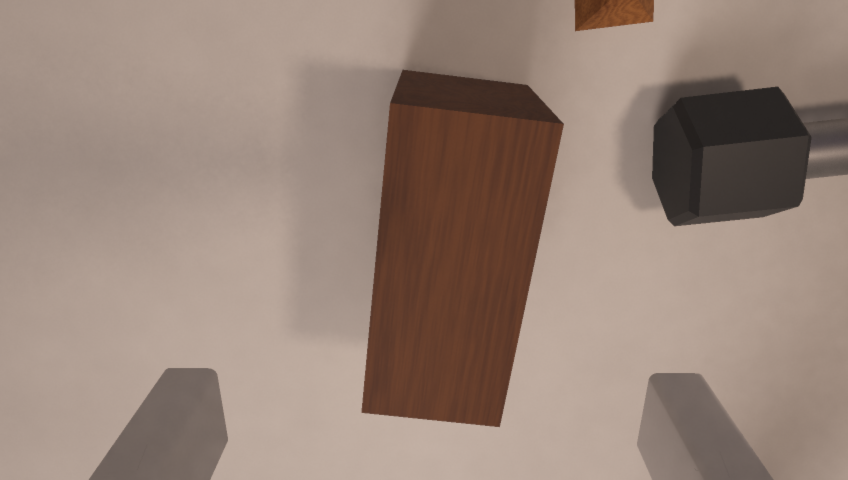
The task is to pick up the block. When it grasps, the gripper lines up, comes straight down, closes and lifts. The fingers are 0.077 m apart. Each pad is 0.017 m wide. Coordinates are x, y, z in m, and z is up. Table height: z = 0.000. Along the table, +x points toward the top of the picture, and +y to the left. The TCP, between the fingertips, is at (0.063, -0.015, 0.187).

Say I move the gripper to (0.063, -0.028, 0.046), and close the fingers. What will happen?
It's held firmly, and lifts cleanly.

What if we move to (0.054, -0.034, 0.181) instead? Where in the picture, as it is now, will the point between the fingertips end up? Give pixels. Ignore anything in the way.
(524, 425)

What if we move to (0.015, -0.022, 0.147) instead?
(456, 452)

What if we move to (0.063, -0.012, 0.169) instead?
(417, 352)

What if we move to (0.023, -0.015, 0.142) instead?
(431, 417)
